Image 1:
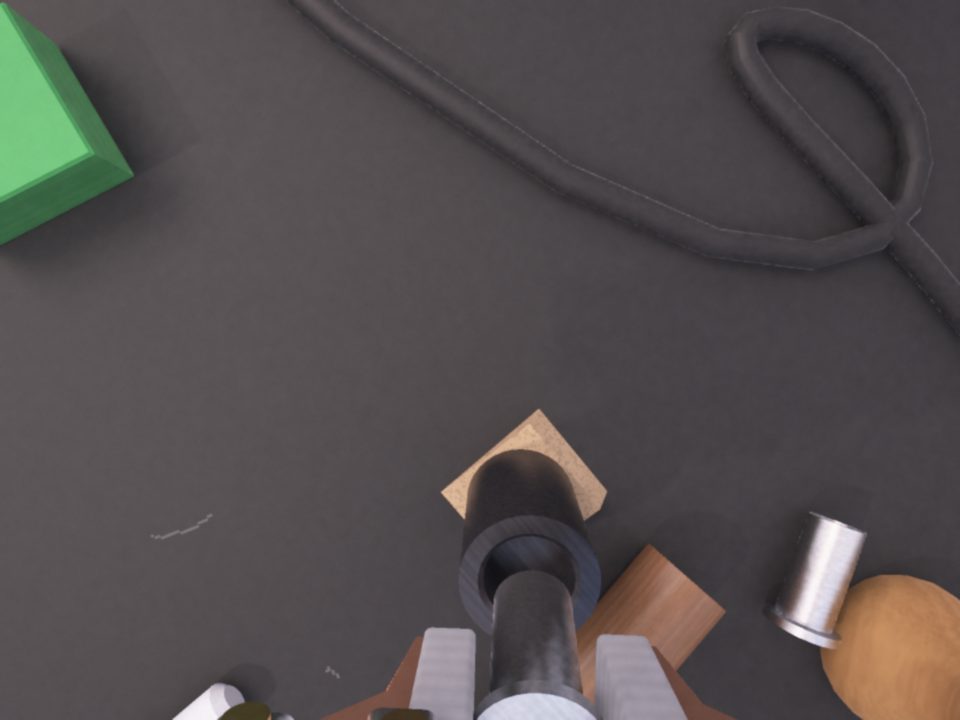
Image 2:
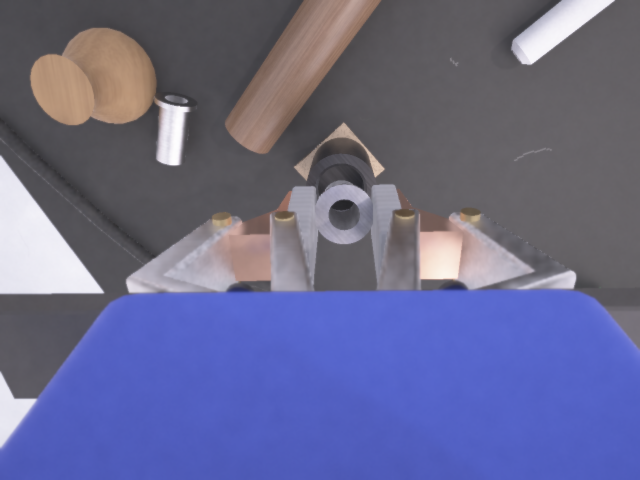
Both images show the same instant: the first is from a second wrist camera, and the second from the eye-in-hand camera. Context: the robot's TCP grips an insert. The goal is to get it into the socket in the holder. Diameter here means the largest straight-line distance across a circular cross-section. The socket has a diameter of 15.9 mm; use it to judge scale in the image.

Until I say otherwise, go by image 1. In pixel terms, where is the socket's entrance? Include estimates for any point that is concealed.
(529, 582)

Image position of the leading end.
(532, 603)

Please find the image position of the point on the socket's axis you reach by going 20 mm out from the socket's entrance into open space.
(537, 657)

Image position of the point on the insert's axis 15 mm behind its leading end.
(535, 677)

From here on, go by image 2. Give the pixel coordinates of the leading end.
(341, 198)

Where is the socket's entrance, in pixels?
(341, 189)

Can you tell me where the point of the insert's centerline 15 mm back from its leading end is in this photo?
(342, 207)

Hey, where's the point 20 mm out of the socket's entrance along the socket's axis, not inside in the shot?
(341, 206)

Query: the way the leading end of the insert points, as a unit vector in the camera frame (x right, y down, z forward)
[0.01, -0.25, 0.97]

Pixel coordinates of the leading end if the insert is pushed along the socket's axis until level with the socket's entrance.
(341, 192)

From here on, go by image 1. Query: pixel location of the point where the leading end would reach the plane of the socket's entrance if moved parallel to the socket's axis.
(529, 576)

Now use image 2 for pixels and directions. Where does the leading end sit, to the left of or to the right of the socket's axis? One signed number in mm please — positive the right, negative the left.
0

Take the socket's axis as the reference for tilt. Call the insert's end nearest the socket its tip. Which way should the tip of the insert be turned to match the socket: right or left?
Right

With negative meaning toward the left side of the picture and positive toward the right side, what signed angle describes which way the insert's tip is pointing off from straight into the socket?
-2°

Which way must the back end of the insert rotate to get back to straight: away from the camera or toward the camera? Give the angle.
Away from the camera, 7°

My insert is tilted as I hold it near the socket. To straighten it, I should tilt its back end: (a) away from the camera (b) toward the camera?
a

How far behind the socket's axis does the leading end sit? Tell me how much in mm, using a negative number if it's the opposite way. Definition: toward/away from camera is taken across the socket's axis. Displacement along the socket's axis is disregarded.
+1

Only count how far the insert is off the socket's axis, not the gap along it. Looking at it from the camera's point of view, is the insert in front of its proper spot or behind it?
behind

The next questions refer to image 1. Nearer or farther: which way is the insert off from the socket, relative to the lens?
Nearer

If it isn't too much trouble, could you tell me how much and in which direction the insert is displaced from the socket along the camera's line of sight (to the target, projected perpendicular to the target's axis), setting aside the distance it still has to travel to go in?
1 mm toward the camera
